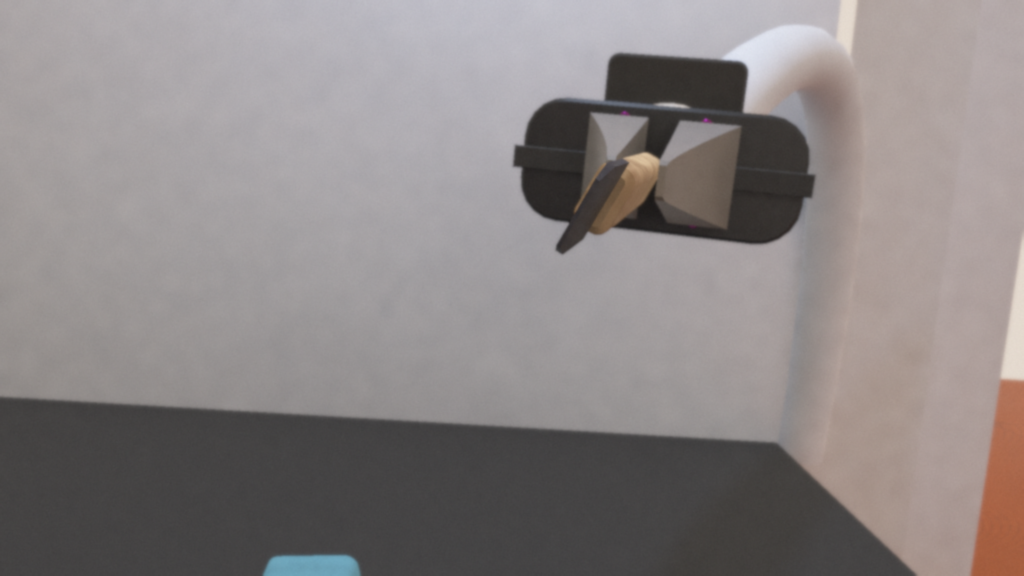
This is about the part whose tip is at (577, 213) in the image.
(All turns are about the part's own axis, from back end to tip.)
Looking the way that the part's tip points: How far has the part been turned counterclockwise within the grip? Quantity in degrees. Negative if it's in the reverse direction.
24.6

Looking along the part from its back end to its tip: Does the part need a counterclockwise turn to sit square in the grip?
no

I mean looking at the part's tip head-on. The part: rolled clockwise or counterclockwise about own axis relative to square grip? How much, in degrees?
clockwise, 24.6°

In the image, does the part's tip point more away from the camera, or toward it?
toward
